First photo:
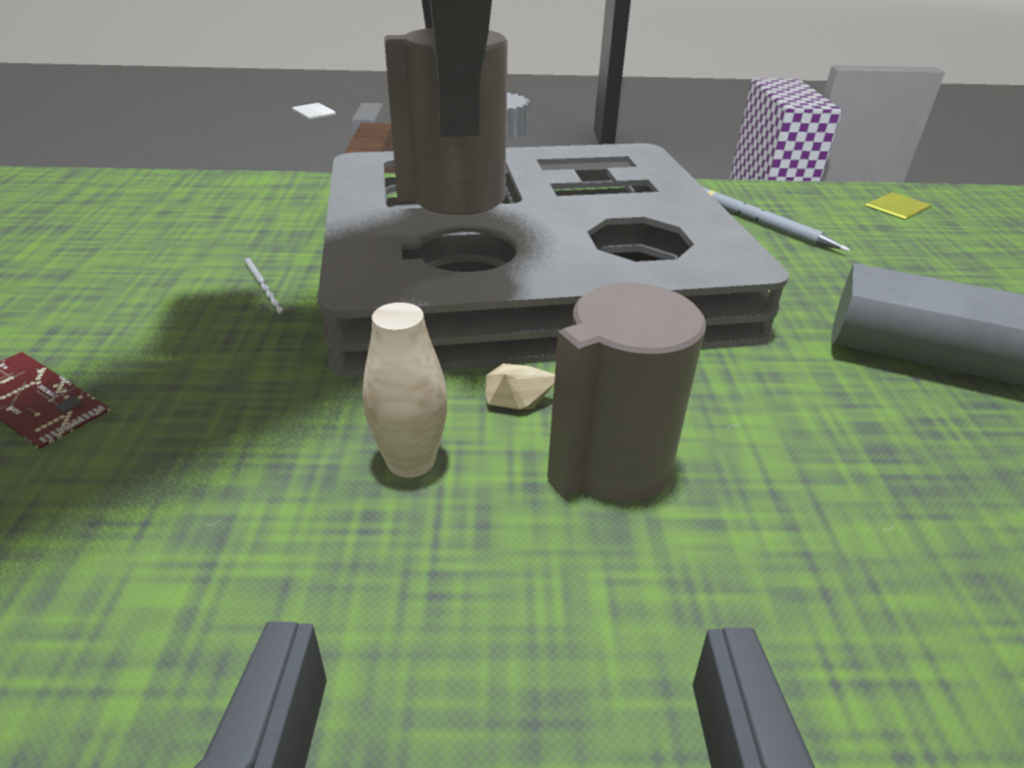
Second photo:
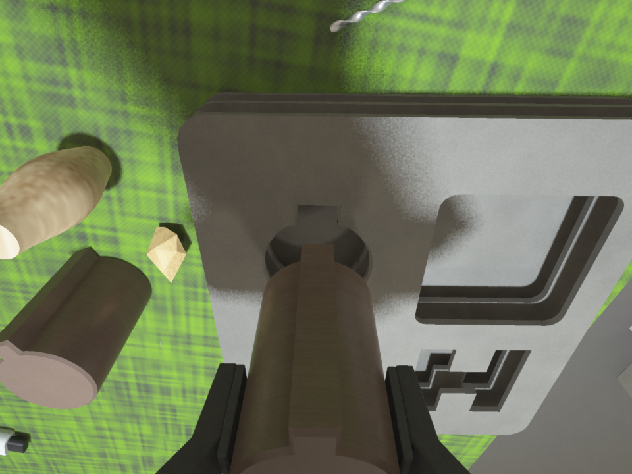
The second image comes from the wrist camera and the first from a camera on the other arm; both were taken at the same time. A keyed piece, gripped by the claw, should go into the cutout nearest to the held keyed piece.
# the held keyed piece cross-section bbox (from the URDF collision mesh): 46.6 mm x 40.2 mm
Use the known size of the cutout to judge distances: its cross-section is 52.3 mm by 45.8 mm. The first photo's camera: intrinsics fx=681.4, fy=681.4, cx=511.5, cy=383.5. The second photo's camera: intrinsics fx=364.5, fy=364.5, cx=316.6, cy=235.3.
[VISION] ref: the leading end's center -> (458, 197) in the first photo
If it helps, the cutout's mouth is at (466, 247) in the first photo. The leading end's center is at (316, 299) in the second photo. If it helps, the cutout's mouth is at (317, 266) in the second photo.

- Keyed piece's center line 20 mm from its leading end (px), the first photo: (457, 151)
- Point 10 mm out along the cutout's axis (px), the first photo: (466, 226)
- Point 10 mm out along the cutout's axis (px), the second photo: (317, 281)
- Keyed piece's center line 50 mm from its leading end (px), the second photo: (315, 435)
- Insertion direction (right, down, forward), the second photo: [0.01, -0.56, 0.83]
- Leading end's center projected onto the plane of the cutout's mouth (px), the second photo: (317, 260)
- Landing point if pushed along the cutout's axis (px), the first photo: (460, 247)
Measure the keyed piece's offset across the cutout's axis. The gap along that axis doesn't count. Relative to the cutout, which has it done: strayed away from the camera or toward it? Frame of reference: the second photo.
toward
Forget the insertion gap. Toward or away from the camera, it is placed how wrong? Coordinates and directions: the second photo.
Too much toward the camera
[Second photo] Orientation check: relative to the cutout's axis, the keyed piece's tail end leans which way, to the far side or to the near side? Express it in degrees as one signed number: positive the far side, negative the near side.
0
